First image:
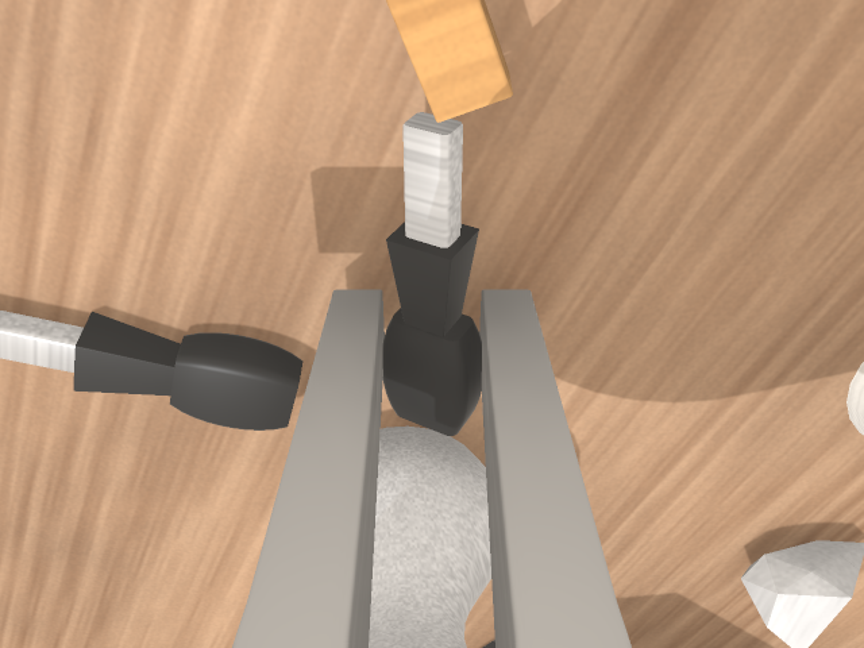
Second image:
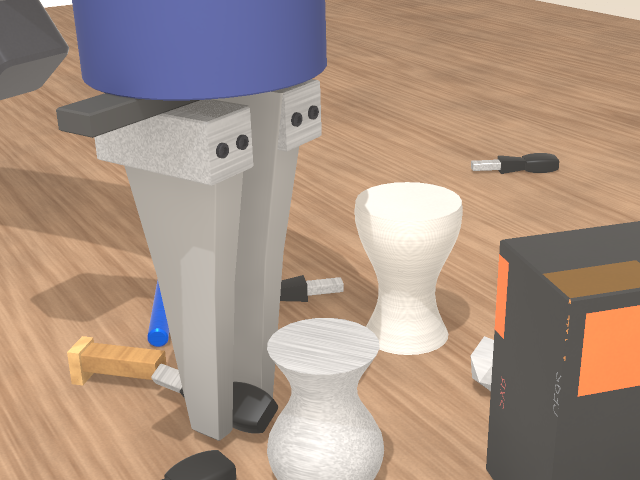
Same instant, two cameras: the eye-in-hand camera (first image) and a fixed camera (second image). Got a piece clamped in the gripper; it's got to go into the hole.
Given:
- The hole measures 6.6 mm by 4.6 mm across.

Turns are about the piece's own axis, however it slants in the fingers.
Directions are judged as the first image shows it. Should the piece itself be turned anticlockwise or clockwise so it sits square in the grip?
Anticlockwise
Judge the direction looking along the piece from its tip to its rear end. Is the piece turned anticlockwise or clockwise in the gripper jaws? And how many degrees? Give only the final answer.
Clockwise, 29°
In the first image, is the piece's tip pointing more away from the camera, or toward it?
Toward
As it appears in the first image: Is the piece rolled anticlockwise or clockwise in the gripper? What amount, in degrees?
Clockwise, 29°
